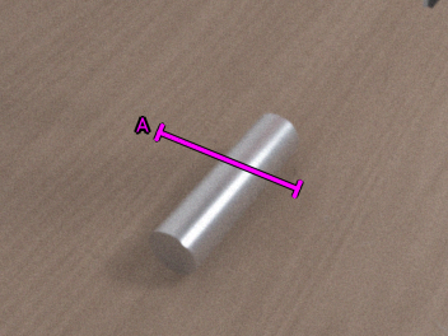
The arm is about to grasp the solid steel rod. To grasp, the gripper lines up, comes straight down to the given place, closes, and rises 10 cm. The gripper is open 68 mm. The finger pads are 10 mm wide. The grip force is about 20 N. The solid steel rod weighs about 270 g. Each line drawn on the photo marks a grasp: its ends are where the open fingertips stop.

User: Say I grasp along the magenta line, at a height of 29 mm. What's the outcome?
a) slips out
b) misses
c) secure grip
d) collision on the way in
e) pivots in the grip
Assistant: b
